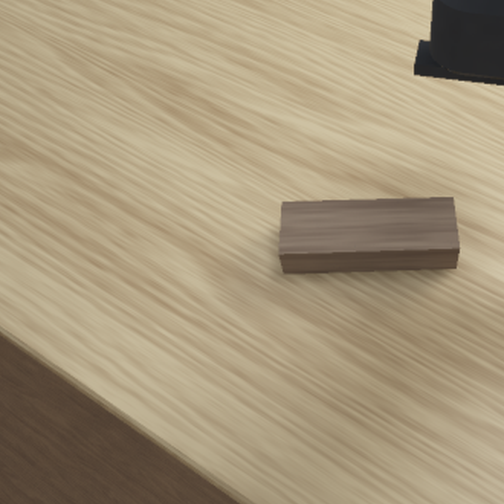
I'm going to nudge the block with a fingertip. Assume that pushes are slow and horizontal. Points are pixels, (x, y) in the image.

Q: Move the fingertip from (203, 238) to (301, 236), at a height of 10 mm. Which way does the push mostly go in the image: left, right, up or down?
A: right

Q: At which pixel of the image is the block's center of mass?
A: (369, 235)

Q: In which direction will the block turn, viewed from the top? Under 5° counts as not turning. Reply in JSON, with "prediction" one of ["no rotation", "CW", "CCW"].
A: {"prediction": "no rotation"}
